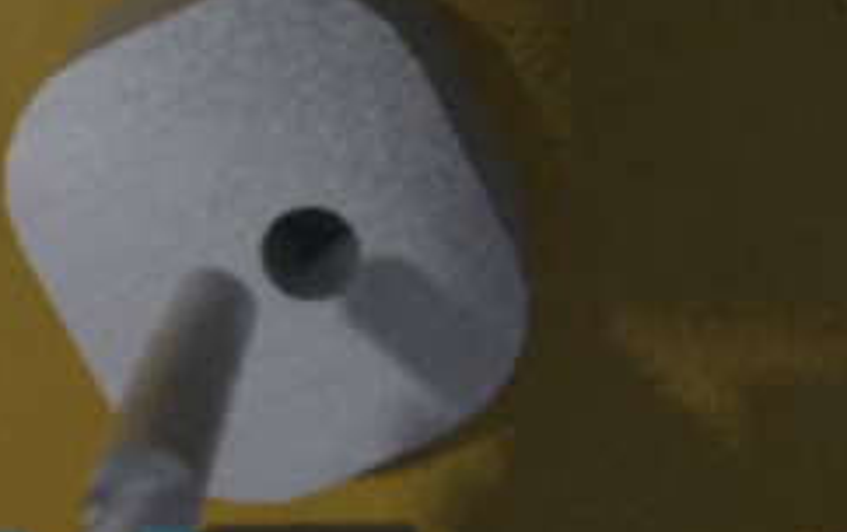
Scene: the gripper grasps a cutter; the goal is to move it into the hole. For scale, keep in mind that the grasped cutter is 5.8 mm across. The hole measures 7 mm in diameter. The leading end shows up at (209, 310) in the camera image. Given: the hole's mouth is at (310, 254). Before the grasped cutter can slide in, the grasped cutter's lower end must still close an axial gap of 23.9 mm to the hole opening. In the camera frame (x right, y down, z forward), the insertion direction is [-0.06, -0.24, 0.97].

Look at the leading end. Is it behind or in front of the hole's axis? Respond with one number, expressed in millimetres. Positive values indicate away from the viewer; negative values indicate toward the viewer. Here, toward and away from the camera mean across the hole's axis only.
-3.2

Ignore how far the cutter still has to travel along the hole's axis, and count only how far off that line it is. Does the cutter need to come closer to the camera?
No.

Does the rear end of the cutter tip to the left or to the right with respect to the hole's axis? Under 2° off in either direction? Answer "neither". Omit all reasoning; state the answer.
neither

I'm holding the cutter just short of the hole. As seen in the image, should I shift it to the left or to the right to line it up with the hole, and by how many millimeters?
To the right, 5.2 mm
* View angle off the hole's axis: 19°
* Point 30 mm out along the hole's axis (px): (269, 420)
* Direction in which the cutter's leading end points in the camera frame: [-0.06, -0.24, 0.97]
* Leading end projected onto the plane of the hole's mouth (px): (250, 191)
